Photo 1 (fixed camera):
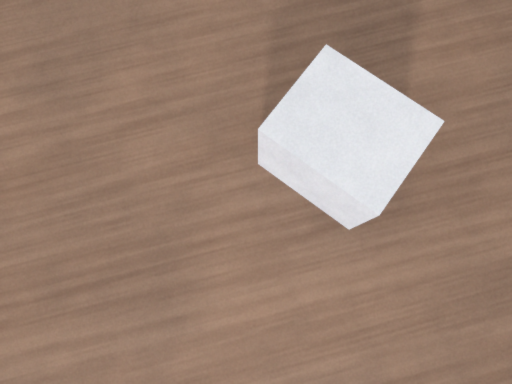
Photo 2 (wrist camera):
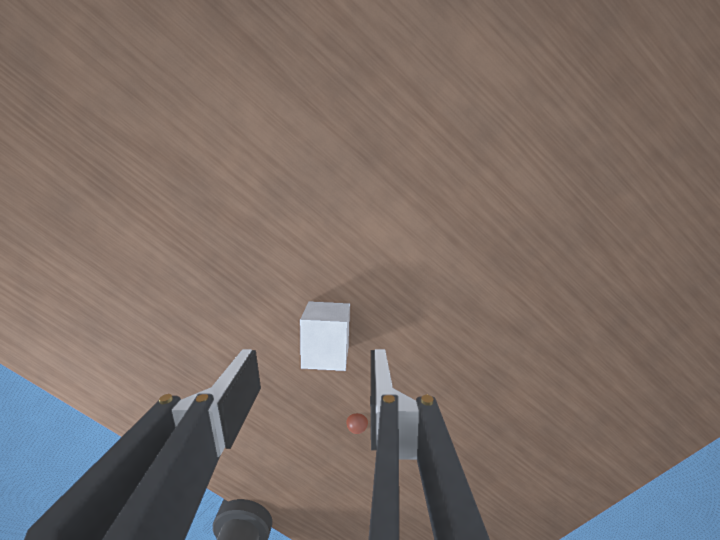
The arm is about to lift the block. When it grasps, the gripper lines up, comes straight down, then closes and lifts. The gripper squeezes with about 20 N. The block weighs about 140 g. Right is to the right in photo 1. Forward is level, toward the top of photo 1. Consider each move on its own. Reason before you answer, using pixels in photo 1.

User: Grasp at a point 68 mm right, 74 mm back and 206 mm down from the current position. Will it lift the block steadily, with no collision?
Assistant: Open fingertips: (321, 208) and (380, 116)
Their height above the table: 16 mm
Way in: clear.
The fingers overlap it by 34 mm from their tips.
Width at the pads: 52 mm
Once gripped, the pads press on it head-on.
Weight: about 140 g
Center of mass: (338, 145), 10 mm horizontally from the middle of where it's gripped
The pads can hold that.
Answer: Yes

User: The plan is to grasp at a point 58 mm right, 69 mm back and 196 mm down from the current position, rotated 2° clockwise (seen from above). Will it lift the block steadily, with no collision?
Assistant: Open fingertips: (302, 192) and (369, 99)
Their height above the table: 26 mm
Way in: clear.
The fingers overlap it by 24 mm from their tips.
Width at the pads: 51 mm
Once gripped, the pads press on it head-on.
Weight: about 140 g
Center of mass: (338, 145), 1 mm horizontally from the middle of where it's gripped
The pads can hold that.
Answer: Yes
